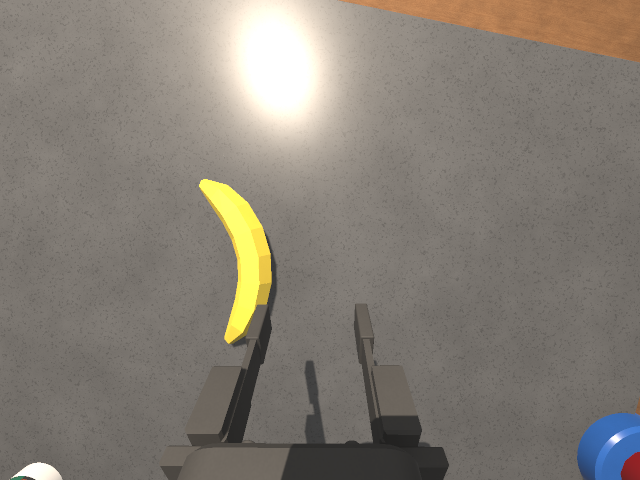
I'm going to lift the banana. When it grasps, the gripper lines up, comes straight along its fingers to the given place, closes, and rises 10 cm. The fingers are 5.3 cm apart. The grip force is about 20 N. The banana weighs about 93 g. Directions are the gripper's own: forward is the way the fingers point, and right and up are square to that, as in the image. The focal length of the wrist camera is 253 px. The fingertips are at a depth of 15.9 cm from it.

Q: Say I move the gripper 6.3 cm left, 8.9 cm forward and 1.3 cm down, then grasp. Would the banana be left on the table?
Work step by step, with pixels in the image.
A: Open fingertips: (226, 262) and (279, 261)
Their height above the table: 1.5 cm
Way in: clear.
The fingers overlap it by 2.0 cm from their tips.
Width at the pads: 3.2 cm
Once gripped, the pads press on it head-on.
Weight: about 93 g
Center of mass: (244, 258)
The pads can hold that.
Answer: No.

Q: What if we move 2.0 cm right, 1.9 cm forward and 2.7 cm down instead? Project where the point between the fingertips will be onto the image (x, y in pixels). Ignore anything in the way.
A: (341, 325)

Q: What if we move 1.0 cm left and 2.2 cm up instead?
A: (294, 288)
